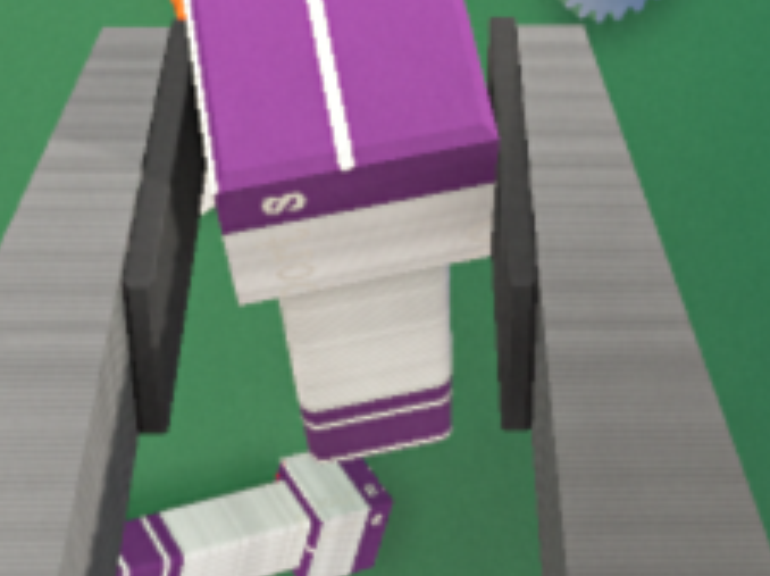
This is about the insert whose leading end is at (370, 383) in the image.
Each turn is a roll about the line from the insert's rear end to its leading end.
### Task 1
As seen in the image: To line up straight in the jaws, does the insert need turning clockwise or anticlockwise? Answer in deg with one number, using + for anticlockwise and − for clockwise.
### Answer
-11.0
